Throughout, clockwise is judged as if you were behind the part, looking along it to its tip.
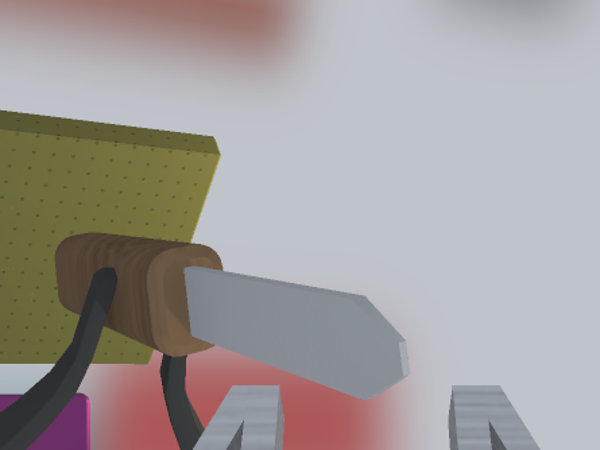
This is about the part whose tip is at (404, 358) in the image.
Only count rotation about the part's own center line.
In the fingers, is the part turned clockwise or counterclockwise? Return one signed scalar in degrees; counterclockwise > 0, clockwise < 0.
-14
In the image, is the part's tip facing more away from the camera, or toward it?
Toward
